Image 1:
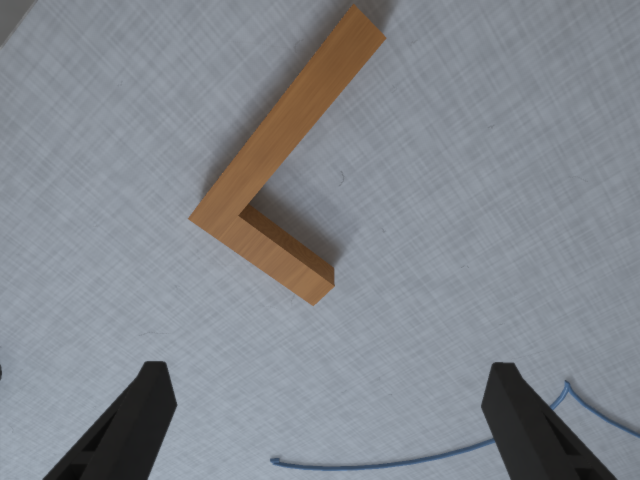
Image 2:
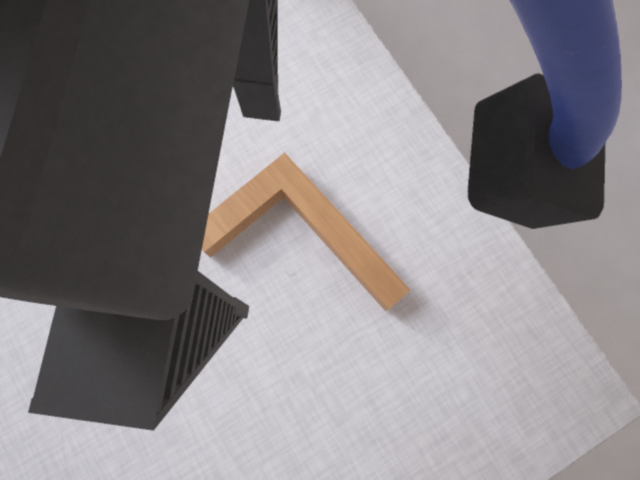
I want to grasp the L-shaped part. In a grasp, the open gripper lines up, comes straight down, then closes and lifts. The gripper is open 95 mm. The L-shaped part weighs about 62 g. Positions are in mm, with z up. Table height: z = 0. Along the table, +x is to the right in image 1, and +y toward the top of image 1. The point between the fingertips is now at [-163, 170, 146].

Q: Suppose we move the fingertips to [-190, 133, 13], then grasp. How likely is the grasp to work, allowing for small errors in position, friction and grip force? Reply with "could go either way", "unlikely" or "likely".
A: likely

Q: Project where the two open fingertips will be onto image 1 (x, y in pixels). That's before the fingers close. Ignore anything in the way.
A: [212, 262] and [358, 261]

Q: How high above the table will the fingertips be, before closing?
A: 13 mm

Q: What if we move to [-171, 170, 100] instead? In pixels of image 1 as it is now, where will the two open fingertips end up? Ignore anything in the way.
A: [193, 294] and [425, 294]
